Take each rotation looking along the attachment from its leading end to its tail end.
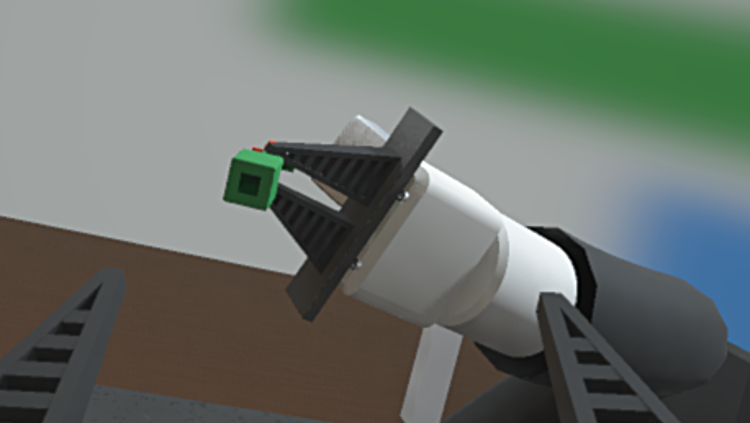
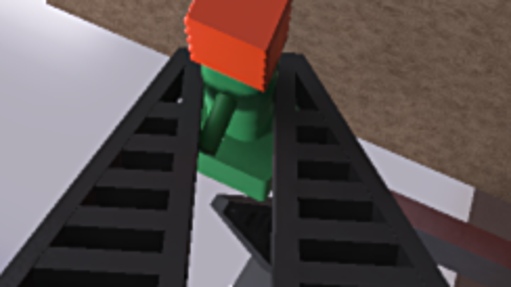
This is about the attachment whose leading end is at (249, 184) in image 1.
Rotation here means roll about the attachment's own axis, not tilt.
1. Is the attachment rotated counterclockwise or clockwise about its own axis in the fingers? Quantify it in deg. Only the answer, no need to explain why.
counterclockwise, 21 degrees

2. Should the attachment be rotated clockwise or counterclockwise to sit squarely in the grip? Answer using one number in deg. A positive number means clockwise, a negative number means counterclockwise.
+21

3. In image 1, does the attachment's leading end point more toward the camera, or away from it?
toward
